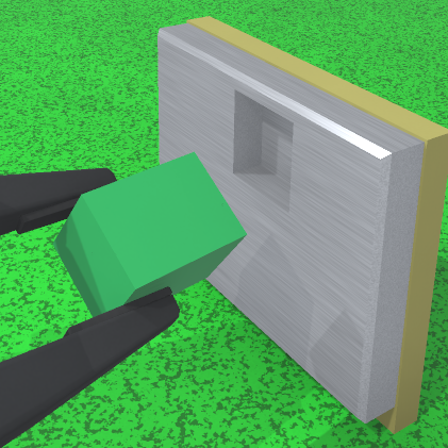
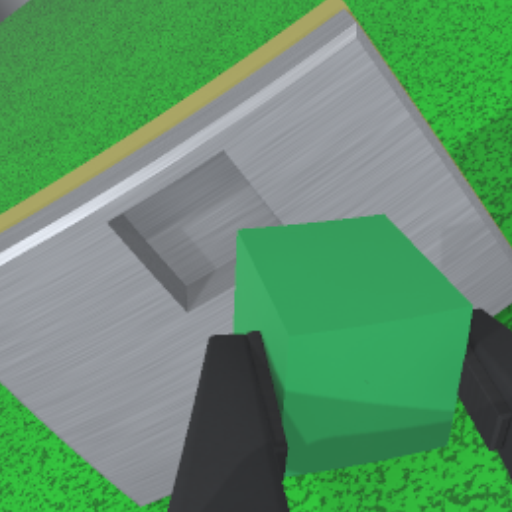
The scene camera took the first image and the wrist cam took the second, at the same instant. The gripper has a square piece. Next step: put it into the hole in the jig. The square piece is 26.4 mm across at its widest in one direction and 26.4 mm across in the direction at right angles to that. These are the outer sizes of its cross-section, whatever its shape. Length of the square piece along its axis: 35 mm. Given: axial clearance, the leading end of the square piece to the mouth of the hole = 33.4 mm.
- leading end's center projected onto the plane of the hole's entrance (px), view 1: (296, 183)
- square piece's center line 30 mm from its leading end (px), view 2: (363, 378)
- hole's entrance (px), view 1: (261, 149)
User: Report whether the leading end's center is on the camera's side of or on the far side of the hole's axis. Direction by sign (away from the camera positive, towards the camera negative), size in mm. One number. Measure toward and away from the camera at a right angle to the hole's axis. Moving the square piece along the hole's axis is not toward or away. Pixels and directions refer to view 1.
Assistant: -12.8
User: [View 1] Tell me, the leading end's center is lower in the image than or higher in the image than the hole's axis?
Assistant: lower
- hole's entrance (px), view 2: (204, 236)
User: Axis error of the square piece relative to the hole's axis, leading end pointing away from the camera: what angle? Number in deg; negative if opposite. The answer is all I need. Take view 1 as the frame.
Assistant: 6
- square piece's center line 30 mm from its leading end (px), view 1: (108, 257)
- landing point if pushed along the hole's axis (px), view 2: (282, 203)
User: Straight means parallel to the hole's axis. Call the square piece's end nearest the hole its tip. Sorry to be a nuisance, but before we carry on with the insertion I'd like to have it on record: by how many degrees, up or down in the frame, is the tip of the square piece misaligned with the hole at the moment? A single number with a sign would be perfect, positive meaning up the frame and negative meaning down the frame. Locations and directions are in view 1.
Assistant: +4°
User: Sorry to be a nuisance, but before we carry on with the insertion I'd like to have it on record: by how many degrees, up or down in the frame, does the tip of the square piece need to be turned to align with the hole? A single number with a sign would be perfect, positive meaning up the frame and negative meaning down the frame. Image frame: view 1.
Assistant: -4°
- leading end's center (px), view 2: (308, 287)
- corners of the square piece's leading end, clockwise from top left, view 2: (237, 229), (384, 213), (371, 337), (231, 355)
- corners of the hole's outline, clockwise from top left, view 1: (234, 89), (293, 122), (289, 213), (233, 173)
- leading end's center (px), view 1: (201, 215)
